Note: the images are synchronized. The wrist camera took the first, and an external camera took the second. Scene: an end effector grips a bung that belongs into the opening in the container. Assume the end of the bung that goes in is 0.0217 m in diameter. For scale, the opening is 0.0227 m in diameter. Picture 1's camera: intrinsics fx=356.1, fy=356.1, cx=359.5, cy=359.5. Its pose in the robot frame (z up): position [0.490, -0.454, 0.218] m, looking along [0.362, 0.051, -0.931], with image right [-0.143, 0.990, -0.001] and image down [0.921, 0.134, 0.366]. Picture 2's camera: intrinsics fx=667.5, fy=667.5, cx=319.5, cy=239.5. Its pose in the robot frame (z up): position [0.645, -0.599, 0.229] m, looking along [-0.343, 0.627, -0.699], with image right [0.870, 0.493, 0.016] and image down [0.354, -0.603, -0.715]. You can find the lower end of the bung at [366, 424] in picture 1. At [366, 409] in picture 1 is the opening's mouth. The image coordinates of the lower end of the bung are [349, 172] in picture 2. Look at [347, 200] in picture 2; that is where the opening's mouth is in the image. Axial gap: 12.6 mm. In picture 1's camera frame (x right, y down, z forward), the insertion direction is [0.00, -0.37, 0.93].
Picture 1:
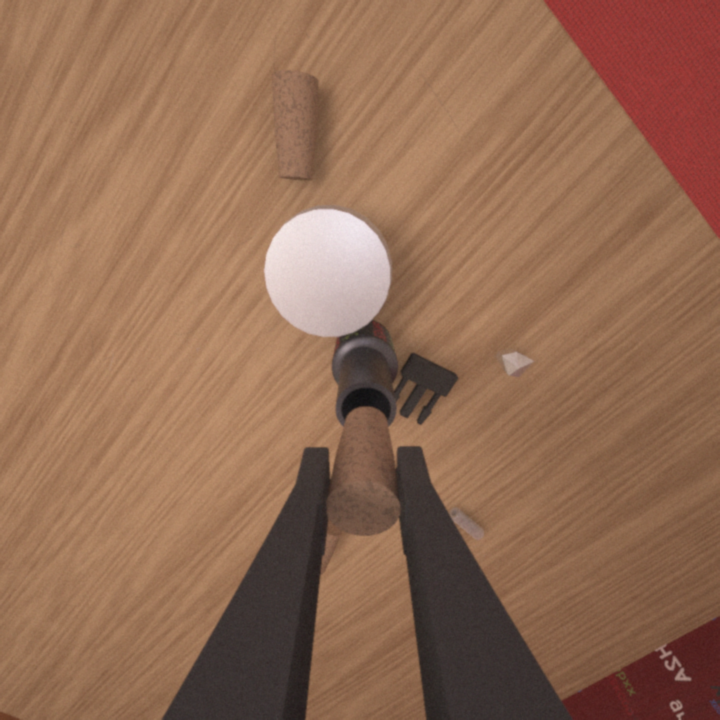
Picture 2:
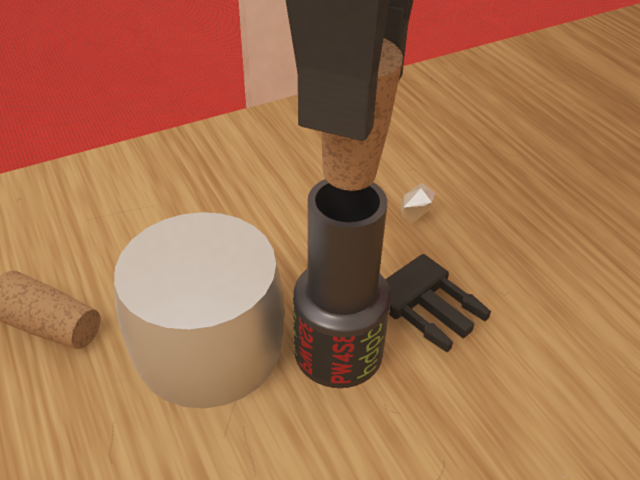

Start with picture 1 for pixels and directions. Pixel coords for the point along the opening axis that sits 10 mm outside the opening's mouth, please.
[366, 421]
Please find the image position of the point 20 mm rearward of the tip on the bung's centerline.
[365, 456]
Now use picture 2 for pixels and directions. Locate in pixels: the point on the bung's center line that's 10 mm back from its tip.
[352, 148]
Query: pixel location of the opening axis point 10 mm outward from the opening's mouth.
[348, 177]
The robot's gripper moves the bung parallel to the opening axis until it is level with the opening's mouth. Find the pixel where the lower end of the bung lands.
[347, 200]
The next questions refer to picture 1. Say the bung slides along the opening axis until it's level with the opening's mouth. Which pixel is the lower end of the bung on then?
[365, 410]
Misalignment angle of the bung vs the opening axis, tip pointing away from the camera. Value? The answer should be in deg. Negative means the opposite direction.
-3
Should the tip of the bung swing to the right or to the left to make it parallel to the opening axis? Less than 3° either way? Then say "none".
none
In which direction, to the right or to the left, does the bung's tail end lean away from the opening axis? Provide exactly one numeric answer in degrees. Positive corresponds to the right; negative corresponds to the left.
-2
